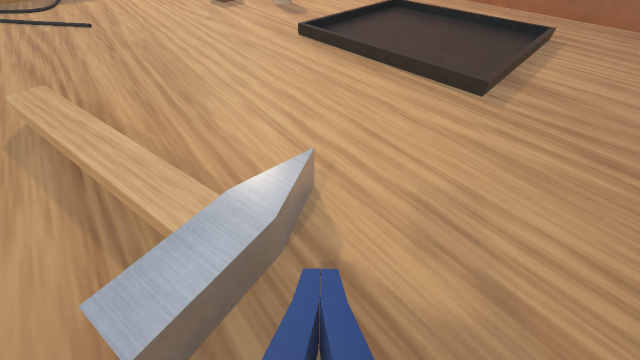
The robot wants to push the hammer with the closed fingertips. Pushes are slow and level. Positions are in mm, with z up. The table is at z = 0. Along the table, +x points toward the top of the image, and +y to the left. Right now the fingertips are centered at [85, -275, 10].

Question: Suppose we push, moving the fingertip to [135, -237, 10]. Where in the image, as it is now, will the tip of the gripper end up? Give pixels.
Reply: [254, 202]

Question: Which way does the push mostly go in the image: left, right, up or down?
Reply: up

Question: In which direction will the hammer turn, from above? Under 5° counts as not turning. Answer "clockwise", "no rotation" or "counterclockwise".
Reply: counterclockwise

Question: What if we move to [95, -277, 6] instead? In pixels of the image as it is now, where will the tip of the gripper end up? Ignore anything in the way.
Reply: [325, 271]
